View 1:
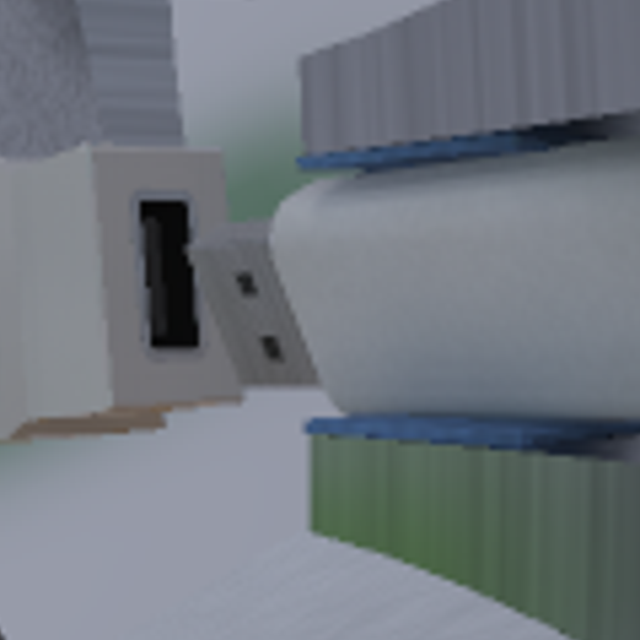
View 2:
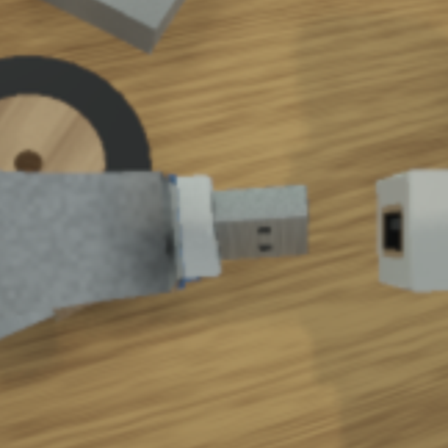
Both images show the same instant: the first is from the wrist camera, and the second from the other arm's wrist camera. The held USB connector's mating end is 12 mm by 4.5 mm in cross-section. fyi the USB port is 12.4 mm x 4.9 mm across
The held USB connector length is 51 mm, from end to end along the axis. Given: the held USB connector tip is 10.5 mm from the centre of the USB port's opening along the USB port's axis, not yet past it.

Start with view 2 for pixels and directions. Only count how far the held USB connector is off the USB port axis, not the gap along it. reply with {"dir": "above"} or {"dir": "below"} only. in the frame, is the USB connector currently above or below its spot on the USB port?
{"dir": "above"}
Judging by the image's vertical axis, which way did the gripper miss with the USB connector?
Up
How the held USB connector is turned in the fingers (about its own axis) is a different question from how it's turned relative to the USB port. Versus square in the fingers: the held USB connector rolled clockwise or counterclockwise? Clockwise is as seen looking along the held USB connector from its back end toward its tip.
counterclockwise
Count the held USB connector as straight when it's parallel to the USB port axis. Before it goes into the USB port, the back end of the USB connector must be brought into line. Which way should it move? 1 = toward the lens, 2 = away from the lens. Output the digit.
1
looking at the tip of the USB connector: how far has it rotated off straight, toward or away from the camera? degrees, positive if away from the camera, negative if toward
-4°
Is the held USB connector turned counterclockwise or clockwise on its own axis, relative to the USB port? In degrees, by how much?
counterclockwise, 26°
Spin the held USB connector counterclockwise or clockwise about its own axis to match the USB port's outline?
clockwise
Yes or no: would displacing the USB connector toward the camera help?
Yes
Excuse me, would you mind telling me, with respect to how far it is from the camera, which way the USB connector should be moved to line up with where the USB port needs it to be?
Nearer the camera
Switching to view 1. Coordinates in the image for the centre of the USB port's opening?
[169, 274]
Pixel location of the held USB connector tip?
[232, 305]
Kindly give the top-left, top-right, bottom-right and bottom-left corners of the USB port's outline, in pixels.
[138, 199], [186, 199], [199, 349], [151, 351]
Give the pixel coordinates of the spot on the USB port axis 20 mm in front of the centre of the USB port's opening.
[320, 239]
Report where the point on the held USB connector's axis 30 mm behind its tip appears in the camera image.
[518, 288]
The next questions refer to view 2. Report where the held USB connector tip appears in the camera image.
[307, 220]
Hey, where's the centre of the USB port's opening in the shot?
[392, 231]
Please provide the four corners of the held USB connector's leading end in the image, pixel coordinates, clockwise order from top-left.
[306, 183], [309, 215], [309, 255], [306, 225]
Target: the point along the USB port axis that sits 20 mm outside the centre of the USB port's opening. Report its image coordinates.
[235, 234]
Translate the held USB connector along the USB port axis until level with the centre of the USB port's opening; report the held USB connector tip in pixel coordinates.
[386, 219]
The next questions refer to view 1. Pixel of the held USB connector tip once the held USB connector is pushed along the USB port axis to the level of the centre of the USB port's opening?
[157, 320]
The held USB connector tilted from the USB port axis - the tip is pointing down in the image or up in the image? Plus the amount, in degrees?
up, 5°
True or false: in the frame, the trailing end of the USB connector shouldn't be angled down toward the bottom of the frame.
True
